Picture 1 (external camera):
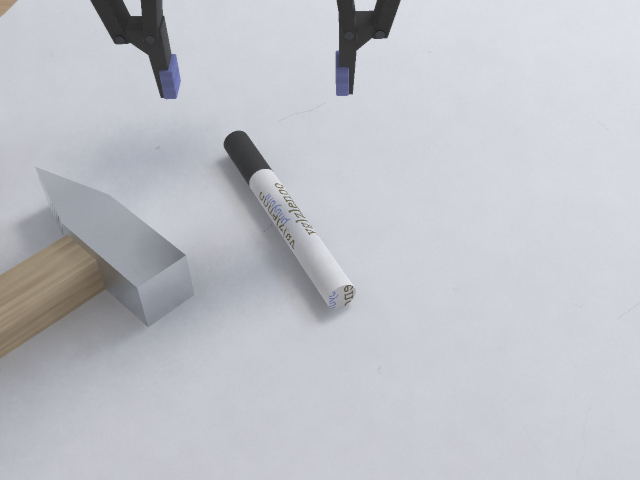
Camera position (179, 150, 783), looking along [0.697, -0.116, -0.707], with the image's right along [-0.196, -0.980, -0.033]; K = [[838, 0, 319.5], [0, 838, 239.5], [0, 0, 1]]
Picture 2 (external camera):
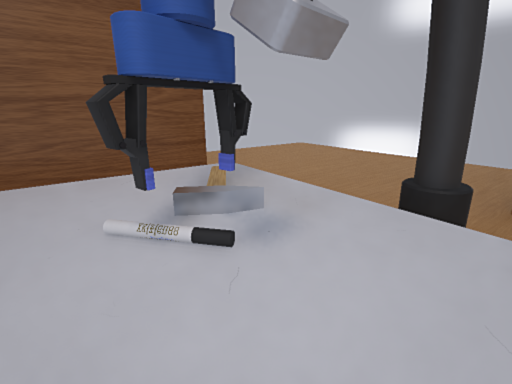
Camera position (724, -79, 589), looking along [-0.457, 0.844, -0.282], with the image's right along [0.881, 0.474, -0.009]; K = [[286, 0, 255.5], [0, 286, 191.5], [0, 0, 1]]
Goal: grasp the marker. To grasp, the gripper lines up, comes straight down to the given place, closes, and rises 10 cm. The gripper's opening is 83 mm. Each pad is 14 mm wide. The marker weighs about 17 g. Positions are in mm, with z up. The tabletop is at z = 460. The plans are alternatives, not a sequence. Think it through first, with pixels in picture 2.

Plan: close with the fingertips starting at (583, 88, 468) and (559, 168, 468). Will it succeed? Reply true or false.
Open fingertips: (203, 258) and (231, 221)
Their height above the table: 8 mm
Way in: clear.
The fingers overlap it by 8 mm from their tips.
Width at the pads: 15 mm
Once gripped, the pads press on it about 5° from head-on.
Weight: about 17 g
Center of mass: (167, 232), 57 mm horizontally from the middle of where it's gripped
The pads can hold that.
Answer: true

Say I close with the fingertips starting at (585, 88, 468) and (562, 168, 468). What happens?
Open fingertips: (205, 260) and (233, 222)
Their height above the table: 8 mm
Way in: clear.
The fingers overlap it by 8 mm from their tips.
Width at the pads: 16 mm
Once gripped, the pads press on it about 5° from head-on.
Weight: about 17 g
Center of mass: (167, 232), 59 mm horizontally from the middle of where it's gripped
The pads can hold that.
Answer: It's held firmly, and lifts cleanly.

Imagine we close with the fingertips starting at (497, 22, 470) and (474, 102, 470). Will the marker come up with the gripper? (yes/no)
Open fingertips: (61, 269) and (129, 227)
Their height above the table: 10 mm
Way in: a finger hits the marker at (122, 221).
Answer: no

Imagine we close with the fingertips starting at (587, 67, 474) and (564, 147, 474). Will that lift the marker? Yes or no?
Open fingertips: (190, 265) and (224, 224)
Their height above the table: 14 mm
Way in: clear.
The fingers overlap it by 3 mm from their tips.
They only catch its edge, so the first finger pushes it aside.
Answer: No

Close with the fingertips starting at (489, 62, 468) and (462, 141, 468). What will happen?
Open fingertips: (104, 247) and (150, 215)
Their height above the table: 8 mm
Way in: clear.
The fingers overlap it by 8 mm from their tips.
Width at the pads: 16 mm
Once gripped, the pads press on it about 5° from head-on.
Weight: about 17 g
Center of mass: (167, 232), 43 mm horizontally from the middle of where it's gripped
The pads can hold that.
Answer: It's held firmly, and lifts cleanly.

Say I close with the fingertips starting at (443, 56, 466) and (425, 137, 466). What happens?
Open fingertips: (67, 241) and (126, 212)
Their height above the table: 6 mm
Way in: clear.
Between the pads: nothing. They close 7 mm to the side of it.
Answer: The fingers miss it, and close on air.

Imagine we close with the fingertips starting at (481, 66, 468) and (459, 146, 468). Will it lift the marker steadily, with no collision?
Open fingertips: (101, 244) and (152, 213)
Their height above the table: 8 mm
Way in: clear.
The fingers overlap it by 8 mm from their tips.
Width at the pads: 16 mm
Once gripped, the pads press on it head-on.
Weight: about 17 g
Center of mass: (167, 232), 47 mm horizontally from the middle of where it's gripped
The pads can hold that.
Answer: Yes
